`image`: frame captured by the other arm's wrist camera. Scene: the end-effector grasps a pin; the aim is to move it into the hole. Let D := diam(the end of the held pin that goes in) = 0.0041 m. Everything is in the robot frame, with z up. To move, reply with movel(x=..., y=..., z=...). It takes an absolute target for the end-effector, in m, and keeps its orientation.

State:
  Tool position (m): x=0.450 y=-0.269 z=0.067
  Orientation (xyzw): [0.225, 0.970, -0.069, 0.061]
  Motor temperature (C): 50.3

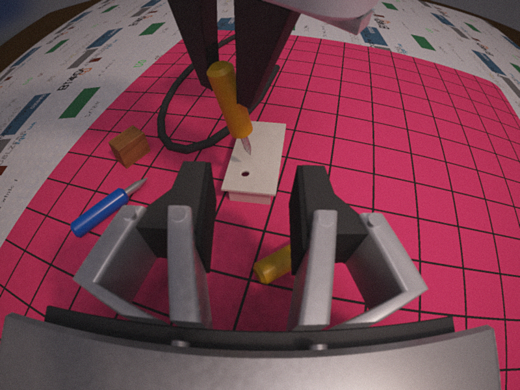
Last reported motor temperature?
50.3 C
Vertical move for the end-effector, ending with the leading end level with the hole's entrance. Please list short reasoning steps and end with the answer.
Now at x=0.450 y=-0.269 z=0.067
Move by x=0.000 y=0.000 z=-0.012
x: 0.450 + 0.000 = 0.450
y: -0.269 + 0.000 = -0.269
z: 0.067 - 0.012 = 0.055
Answer: movel(x=0.450, y=-0.269, z=0.055)
